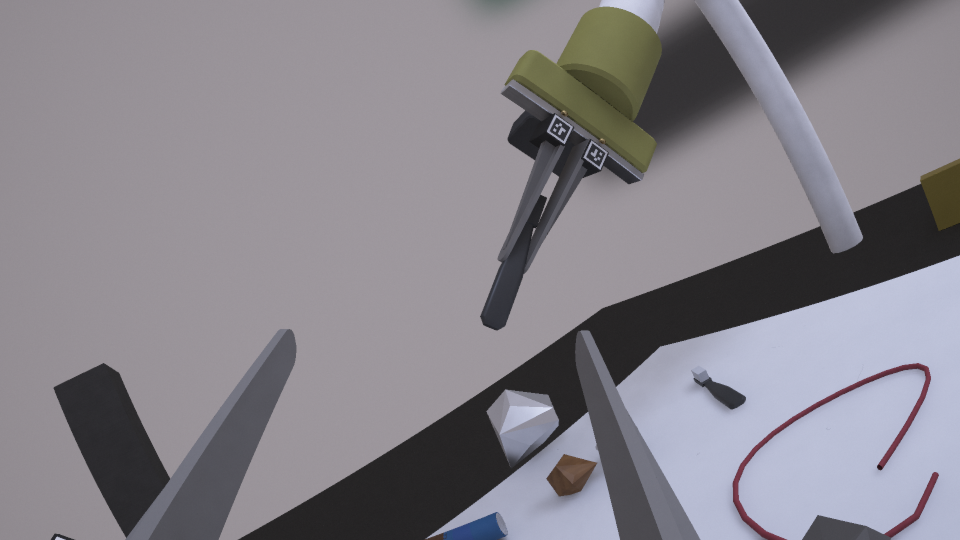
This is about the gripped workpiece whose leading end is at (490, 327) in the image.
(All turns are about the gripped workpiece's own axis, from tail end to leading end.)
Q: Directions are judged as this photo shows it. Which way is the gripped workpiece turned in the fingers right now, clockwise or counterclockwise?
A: counterclockwise

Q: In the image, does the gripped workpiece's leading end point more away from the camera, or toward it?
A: toward
